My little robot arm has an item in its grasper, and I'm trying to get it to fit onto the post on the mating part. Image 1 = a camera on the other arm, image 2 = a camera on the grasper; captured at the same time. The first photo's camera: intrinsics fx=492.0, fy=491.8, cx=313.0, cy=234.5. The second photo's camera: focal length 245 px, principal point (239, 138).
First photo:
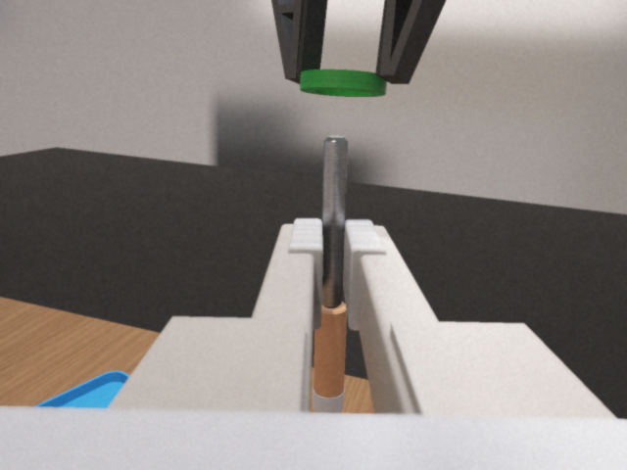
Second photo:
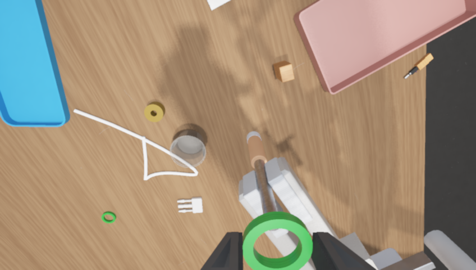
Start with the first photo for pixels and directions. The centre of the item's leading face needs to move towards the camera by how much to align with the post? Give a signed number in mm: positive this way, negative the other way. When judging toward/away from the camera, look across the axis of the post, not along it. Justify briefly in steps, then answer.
The first photo: leading end at (342, 93), post at (336, 136)
The second photo: leading end at (275, 239), post at (273, 226)
Let g be the gap along the axis, d the offset away from the first photo's camera, and s the offset to the right in the first photo
s ≈ 1.5 mm
In the first photo it looks 12.5 mm out along the axis: 0.99 g + 0.12 d = 12.5
In the second photo it looks 4.5 mm out along the axis: 0.71 g - 0.66 d - 0.22 s = 4.5
Solving: g = 12.0 mm, d = 5.5 mm
Answer: 5.5

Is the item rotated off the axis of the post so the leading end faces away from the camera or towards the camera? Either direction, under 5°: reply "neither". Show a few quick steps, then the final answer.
If it were straight, the item would be seen about 88° from end-on
It's seen about 95° from end-on
Its rear end leans 95 - 88 = 7° away from the camera, so its leading end points towards the camera
Answer: towards
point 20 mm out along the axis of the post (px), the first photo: (338, 63)
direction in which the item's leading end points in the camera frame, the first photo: [-0.05, 0.98, 0.19]
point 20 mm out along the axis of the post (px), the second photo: (283, 268)
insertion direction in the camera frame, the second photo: [-0.04, -0.42, 0.91]
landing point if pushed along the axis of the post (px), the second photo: (270, 217)
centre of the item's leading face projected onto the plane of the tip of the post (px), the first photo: (341, 134)
